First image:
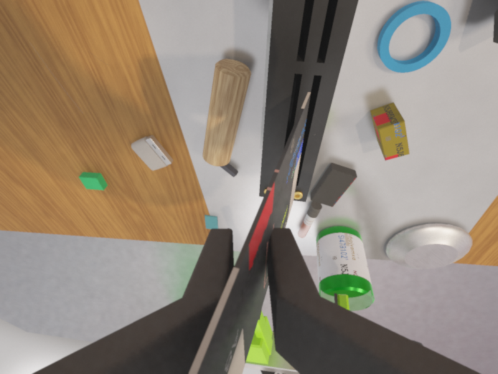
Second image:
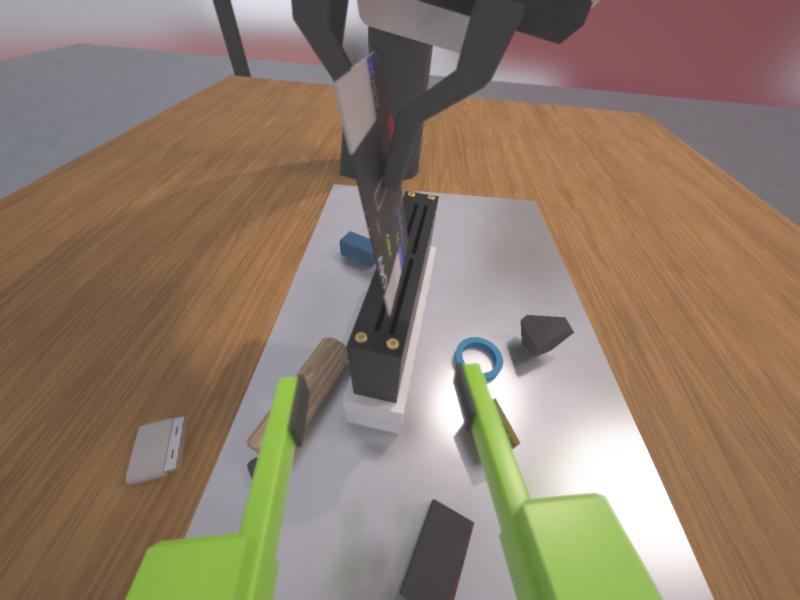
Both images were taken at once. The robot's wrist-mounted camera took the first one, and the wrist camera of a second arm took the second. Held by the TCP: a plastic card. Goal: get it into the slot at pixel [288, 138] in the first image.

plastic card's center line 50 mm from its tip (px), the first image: (265, 258)
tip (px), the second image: (399, 275)
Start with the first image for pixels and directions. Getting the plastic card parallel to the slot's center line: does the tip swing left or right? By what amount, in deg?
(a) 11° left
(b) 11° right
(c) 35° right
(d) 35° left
a
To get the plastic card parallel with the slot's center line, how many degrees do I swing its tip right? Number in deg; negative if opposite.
-11
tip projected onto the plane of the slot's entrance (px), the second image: (398, 291)
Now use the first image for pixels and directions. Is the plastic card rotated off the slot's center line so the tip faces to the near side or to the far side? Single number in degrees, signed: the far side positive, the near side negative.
2
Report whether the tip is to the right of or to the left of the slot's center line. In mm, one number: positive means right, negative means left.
4.8
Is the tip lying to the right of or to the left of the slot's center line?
right
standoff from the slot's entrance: 12.5 mm
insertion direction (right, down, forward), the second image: [-0.05, 0.65, 0.75]
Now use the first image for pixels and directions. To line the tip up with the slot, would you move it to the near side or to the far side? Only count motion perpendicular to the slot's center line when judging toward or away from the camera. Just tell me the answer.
near side
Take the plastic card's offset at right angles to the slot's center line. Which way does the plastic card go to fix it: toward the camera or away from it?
Toward the camera, 1.0 mm.
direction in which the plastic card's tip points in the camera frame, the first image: [0.32, -0.64, 0.70]
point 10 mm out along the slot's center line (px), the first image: (287, 151)
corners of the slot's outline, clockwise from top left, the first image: (294, 73), (302, 74), (284, 184), (278, 183)
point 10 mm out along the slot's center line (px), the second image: (390, 276)
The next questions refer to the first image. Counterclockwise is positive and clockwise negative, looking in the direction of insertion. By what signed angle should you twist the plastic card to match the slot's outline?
-2°
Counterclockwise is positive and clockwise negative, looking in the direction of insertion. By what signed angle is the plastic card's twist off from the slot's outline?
+2°
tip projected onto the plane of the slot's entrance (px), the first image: (299, 140)
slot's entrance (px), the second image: (389, 289)
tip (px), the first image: (299, 156)
